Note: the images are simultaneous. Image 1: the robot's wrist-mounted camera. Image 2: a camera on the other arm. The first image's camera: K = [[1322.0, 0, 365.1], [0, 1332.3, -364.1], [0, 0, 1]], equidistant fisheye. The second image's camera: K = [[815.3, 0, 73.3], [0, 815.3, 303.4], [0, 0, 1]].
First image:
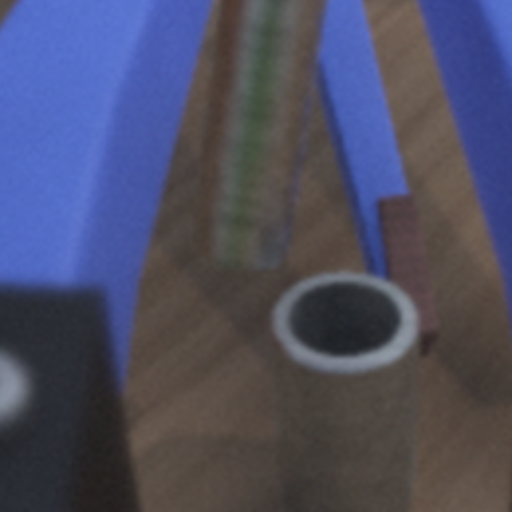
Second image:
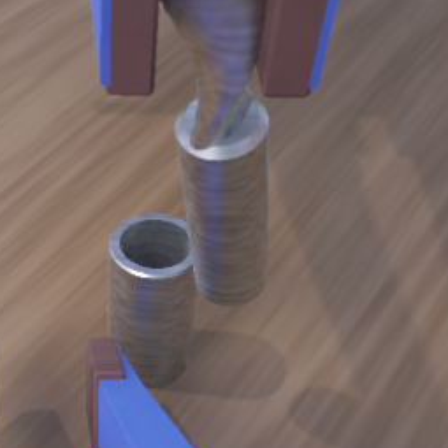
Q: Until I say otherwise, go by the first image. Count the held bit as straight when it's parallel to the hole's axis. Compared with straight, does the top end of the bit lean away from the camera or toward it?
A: away
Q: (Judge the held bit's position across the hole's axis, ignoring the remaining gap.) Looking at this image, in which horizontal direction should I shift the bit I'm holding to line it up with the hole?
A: To the right.
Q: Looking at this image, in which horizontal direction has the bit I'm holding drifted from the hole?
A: To the left.
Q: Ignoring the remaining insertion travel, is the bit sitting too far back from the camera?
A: Yes.
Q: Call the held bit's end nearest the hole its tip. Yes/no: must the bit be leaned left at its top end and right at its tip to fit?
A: yes
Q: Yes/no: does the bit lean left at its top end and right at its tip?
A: no
